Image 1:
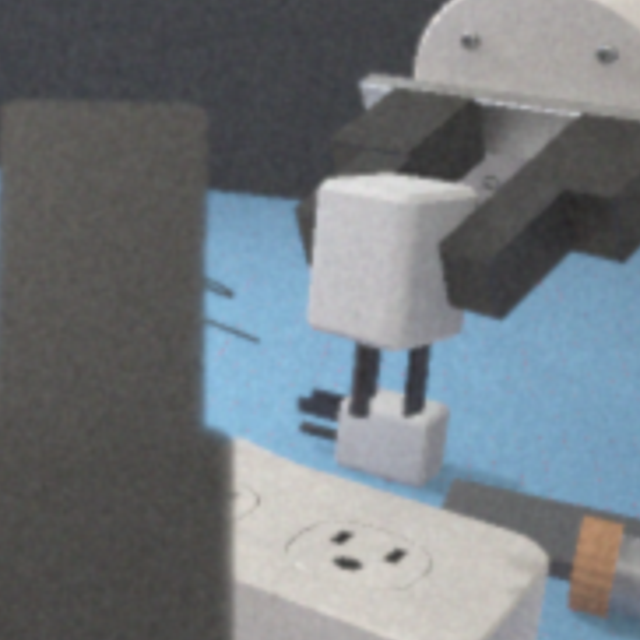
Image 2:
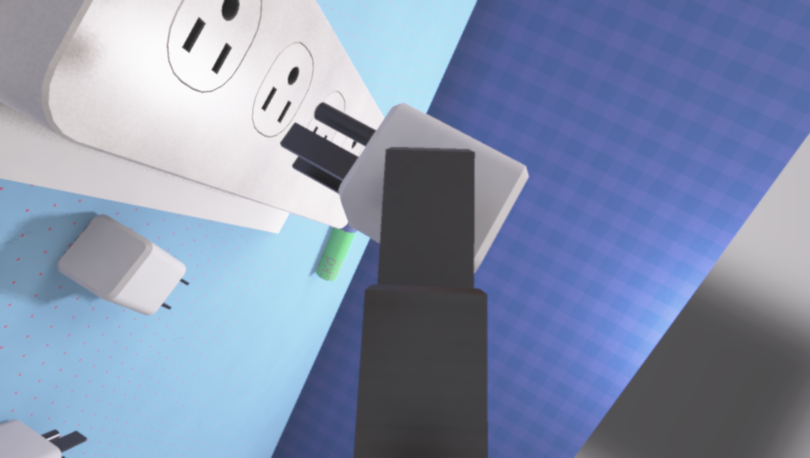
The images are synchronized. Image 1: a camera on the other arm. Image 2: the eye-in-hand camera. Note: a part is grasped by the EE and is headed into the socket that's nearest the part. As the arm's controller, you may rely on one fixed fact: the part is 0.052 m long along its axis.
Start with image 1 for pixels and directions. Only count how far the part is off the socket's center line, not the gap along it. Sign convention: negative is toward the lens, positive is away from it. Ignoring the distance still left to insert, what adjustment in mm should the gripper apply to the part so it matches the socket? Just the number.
-12.2
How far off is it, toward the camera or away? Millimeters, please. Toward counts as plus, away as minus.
-12.2 mm
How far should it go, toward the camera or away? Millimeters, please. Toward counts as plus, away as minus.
+12.2 mm
